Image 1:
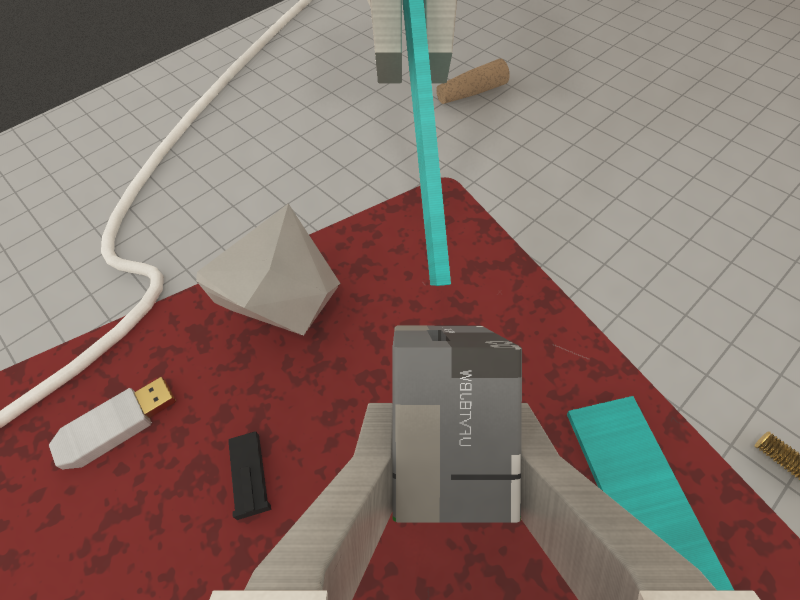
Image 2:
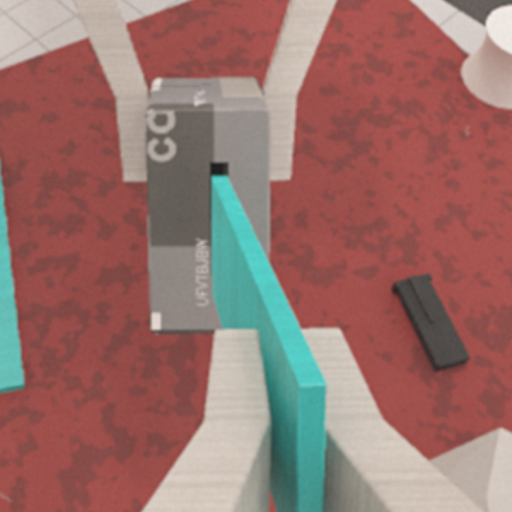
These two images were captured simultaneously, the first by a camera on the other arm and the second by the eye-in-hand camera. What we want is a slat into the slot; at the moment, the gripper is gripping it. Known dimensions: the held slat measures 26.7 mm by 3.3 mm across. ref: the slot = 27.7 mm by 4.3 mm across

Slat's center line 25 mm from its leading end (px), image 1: (430,189)
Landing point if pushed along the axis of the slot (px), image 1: (439,335)
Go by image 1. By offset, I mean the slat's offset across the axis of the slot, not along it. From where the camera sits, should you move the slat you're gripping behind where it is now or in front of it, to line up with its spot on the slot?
Behind
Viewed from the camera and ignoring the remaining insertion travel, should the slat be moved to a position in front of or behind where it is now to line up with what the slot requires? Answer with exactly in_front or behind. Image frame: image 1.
behind
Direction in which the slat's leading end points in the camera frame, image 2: [-0.10, -0.25, 0.96]
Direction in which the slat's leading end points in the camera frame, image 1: [0.10, 0.99, 0.03]
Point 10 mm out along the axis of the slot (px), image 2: (221,235)
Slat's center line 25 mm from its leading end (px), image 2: (236,283)
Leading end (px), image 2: (219,235)
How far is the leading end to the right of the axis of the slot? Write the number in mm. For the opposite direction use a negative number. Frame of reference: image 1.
0.6
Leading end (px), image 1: (439,285)
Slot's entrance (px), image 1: (437,334)
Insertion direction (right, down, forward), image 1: [0.00, 1.00, 0.04]
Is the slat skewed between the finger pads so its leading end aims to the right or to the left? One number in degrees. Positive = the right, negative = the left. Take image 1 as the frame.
6
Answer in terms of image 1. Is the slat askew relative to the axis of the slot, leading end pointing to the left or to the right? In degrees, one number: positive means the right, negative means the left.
6
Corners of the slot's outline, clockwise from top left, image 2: (209,161), (228,161), (228,275), (210,275)
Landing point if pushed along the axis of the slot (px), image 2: (217,215)
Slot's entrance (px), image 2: (219,219)
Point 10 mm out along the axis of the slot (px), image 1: (437,297)
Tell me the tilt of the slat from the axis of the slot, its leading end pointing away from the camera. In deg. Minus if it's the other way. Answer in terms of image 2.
-1
